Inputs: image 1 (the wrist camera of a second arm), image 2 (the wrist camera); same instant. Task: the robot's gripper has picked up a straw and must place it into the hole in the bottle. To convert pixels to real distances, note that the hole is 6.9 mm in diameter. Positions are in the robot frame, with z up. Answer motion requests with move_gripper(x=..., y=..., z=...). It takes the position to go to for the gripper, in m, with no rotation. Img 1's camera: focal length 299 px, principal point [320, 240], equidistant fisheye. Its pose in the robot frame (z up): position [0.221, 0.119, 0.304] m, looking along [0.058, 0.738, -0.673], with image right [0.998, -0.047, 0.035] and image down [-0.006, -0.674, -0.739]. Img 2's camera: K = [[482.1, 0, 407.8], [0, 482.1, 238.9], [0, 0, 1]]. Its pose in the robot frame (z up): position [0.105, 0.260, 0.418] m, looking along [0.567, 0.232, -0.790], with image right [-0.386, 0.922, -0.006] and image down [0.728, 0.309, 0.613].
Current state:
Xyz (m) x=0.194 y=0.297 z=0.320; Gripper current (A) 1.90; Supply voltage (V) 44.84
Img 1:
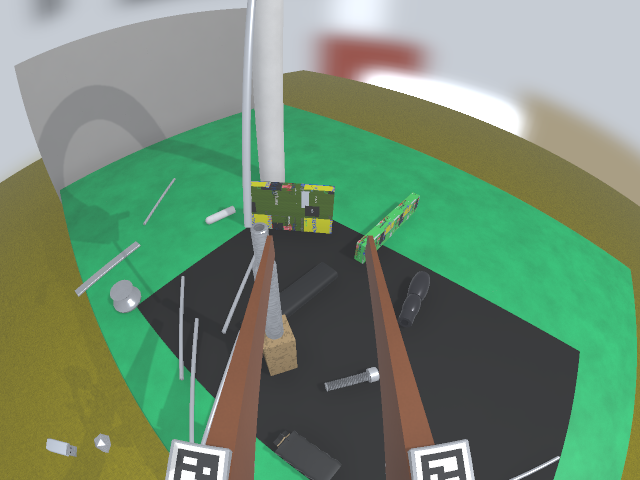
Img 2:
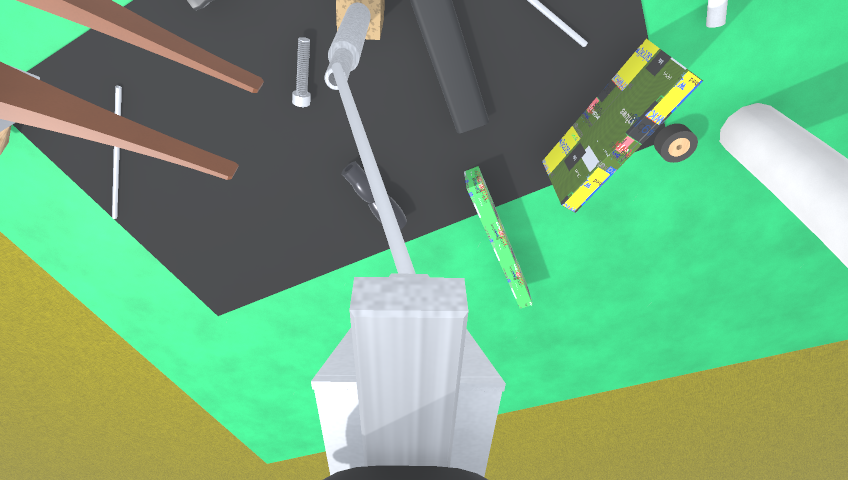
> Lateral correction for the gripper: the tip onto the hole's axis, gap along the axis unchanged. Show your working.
Now at x=0.194 y=0.297 z=0.320
Move by x=0.006 y=0.001 z=0.000
x: 0.194 + 0.006 = 0.200
y: 0.297 + 0.001 = 0.298
z: 0.320 + 0.000 = 0.320
Answer: move_gripper(x=0.200, y=0.298, z=0.320)
